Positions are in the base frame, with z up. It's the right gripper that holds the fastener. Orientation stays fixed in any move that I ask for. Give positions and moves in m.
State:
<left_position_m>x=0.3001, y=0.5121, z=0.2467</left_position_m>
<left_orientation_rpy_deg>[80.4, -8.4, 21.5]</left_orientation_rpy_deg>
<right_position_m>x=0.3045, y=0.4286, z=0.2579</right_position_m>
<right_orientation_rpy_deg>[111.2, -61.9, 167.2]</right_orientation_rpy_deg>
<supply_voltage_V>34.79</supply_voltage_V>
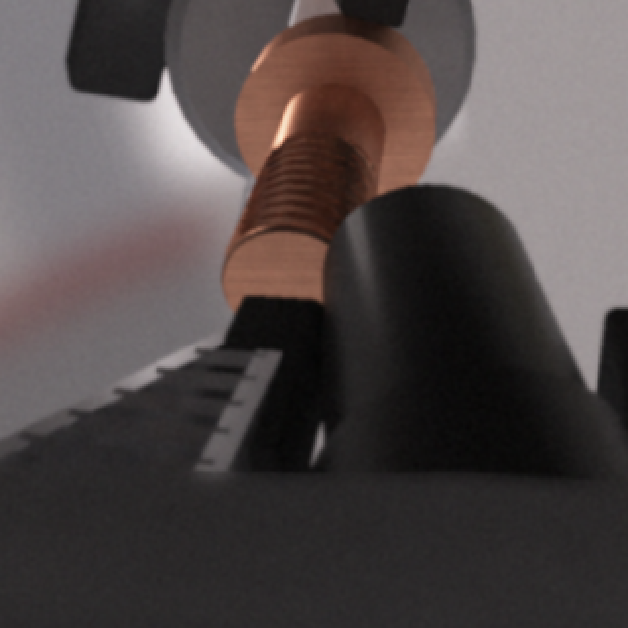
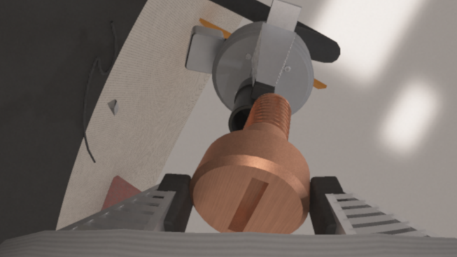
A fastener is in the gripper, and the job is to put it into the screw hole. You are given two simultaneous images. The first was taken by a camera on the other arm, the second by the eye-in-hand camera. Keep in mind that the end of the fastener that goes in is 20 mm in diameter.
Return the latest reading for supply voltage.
34.79 V
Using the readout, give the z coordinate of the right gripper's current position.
0.2579 m
